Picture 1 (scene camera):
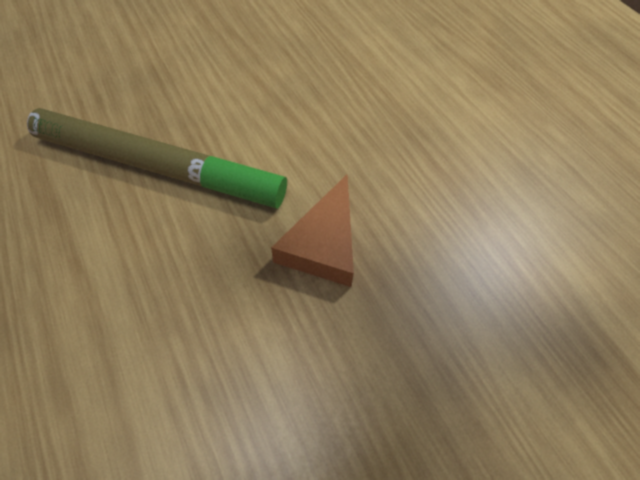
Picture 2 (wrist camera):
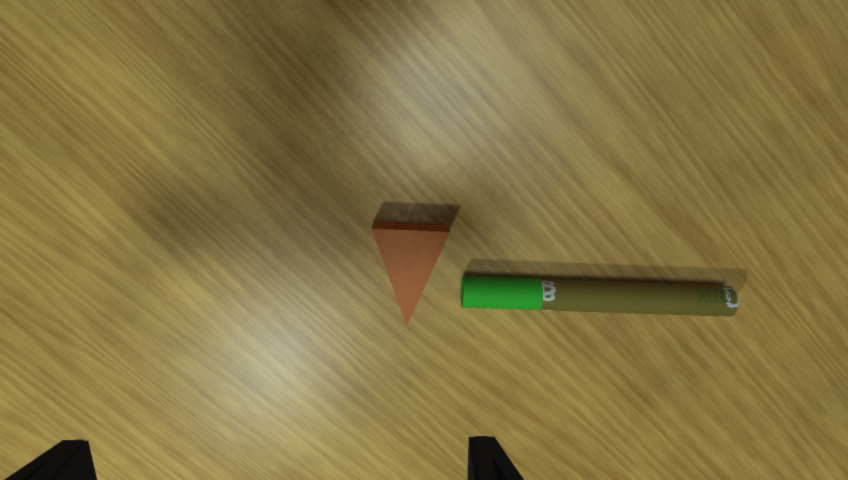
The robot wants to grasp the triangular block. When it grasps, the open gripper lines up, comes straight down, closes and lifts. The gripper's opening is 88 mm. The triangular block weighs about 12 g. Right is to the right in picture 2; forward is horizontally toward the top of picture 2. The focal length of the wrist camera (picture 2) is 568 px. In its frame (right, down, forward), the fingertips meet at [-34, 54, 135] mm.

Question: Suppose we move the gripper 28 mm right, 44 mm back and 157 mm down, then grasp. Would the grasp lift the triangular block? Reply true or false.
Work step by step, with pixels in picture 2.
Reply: Open fingertips: [326, 327] and [494, 326]
Their height above the table: 10 mm
Way in: clear.
The fingers overlap it by 4 mm from their tips.
Width at the pads: 3 mm
Once gripped, the pads press on it about 20° from head-on.
Weight: about 12 g
Center of mass: [409, 258], 32 mm horizontally from the middle of where it's gripped
The pads can hold that.
Answer: true

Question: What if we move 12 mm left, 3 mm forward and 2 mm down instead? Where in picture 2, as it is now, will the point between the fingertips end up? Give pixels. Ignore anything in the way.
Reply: [234, 451]

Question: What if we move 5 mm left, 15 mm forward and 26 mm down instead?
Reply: [282, 354]

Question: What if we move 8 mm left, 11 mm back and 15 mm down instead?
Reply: [269, 461]
